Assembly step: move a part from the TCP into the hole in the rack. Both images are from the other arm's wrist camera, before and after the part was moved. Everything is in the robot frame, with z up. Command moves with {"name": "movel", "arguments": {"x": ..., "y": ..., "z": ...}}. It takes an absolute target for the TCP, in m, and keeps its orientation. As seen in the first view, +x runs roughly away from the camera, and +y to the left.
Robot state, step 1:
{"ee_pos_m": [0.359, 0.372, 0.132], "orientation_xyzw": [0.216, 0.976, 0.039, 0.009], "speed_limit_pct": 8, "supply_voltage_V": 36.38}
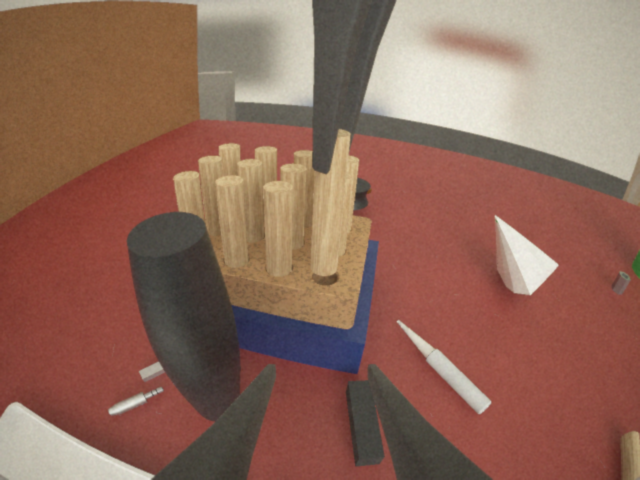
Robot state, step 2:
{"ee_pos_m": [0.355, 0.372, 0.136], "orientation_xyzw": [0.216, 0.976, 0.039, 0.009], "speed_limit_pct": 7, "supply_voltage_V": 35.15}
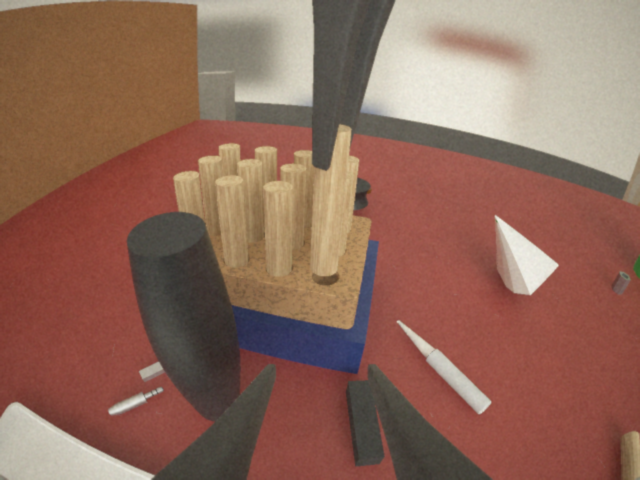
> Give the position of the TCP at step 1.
[0.359, 0.372, 0.132]
